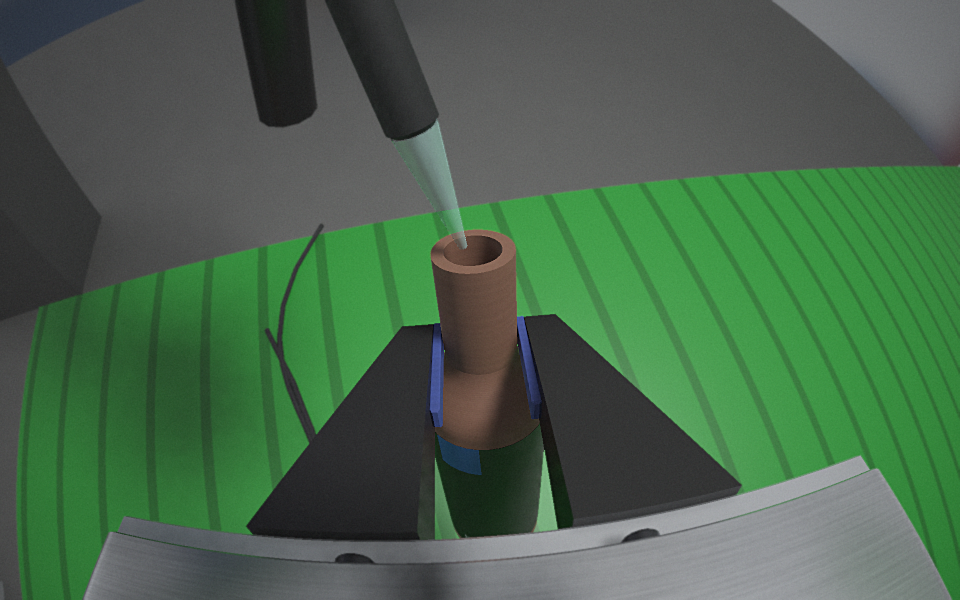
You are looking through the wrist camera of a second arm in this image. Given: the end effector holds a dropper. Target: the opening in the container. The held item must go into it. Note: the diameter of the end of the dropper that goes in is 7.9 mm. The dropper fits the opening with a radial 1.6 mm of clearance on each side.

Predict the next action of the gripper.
Swing the dropper's rear end 14 degrees right and 5 degrees away from the camera, pivoting on its tip. Move the dropper 1.7 mm right and 1.2 mm away from the camera. Then slide it straight in.

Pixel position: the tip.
[463, 246]

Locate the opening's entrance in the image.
[472, 249]

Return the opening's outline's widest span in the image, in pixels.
59 px

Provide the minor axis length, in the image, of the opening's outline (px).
30 px

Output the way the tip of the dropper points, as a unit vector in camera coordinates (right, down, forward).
[0.30, 0.70, 0.65]

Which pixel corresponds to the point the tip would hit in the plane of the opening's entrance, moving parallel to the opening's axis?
[463, 254]
